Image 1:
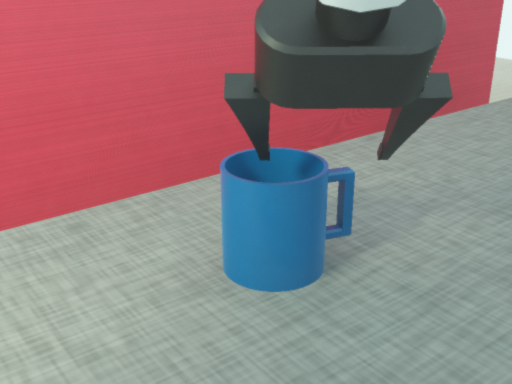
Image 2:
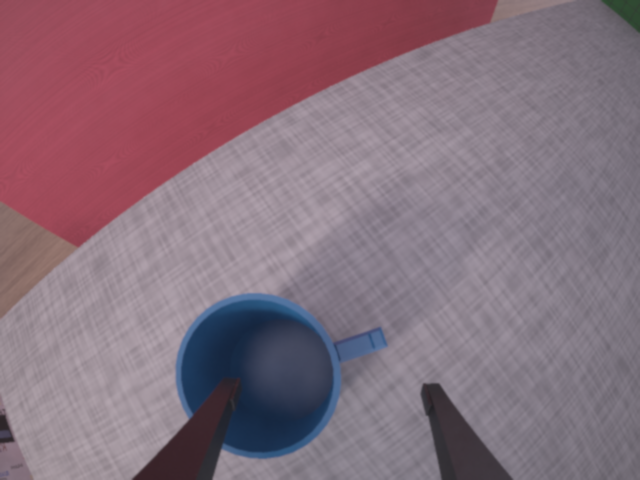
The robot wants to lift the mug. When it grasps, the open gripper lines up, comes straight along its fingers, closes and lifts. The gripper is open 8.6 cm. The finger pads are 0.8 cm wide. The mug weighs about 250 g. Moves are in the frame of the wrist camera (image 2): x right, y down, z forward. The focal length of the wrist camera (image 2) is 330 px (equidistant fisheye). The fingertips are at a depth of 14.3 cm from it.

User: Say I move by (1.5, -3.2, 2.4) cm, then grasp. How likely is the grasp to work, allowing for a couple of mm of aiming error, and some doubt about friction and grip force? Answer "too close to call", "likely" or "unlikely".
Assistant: too close to call

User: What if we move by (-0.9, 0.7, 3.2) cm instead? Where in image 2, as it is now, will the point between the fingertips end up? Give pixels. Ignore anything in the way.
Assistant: (313, 376)
